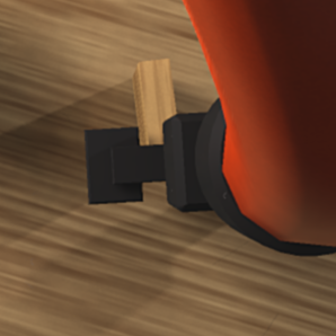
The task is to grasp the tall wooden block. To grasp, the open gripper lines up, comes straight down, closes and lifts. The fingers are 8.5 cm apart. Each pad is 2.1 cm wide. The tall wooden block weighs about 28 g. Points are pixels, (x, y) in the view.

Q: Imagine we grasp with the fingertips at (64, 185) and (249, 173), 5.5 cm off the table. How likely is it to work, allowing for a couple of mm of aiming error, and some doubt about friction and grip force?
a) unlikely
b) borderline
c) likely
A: a
